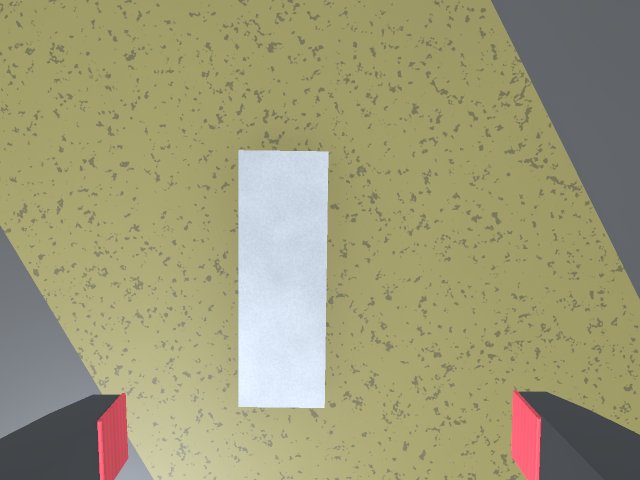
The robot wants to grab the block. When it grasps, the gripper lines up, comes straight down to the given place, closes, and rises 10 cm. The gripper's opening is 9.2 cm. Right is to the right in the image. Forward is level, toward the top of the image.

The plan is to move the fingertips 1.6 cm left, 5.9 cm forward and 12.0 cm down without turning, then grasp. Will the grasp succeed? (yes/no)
yes
